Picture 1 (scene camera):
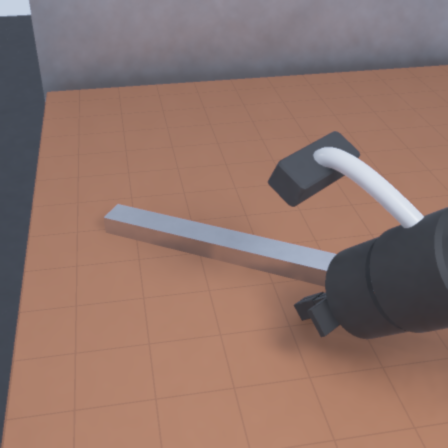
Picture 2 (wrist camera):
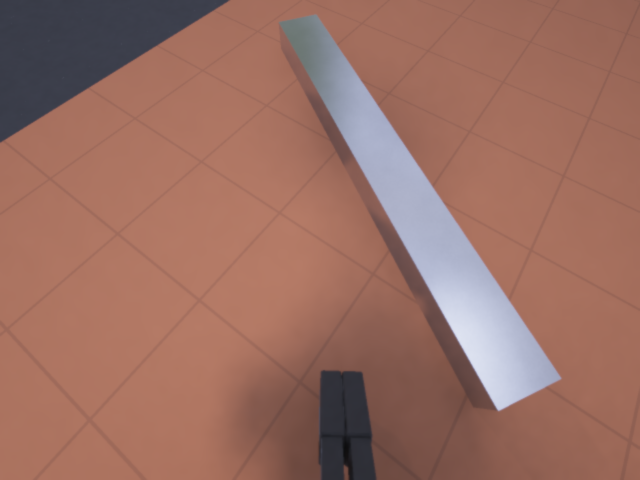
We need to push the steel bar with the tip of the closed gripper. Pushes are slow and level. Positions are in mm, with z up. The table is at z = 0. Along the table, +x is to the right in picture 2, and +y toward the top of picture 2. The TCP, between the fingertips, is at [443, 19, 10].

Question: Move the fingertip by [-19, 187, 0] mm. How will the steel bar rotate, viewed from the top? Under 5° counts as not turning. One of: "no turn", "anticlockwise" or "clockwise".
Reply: no turn
